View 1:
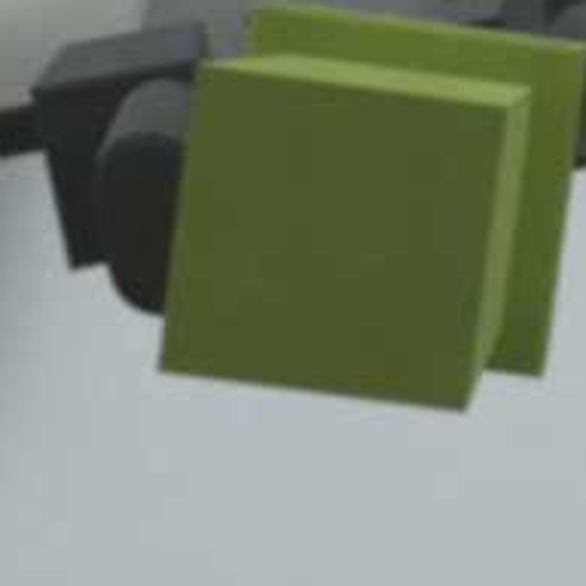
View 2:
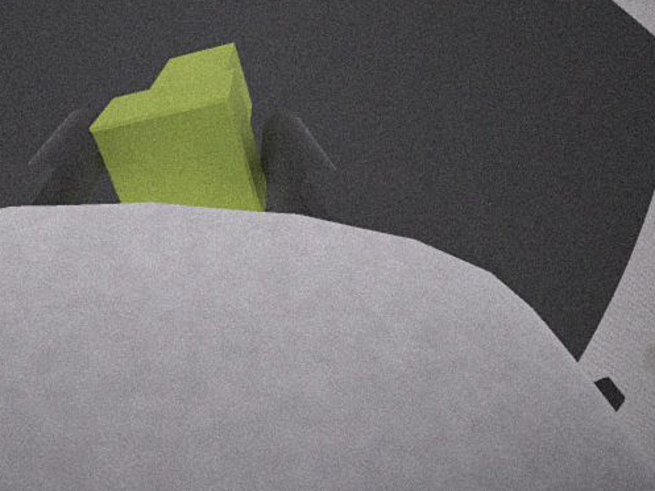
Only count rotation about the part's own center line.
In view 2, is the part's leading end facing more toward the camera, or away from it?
Away
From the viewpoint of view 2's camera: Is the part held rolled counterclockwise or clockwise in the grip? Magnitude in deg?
Counterclockwise, 18 degrees
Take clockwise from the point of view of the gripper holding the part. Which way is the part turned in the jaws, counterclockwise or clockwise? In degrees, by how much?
Counterclockwise, 18 degrees
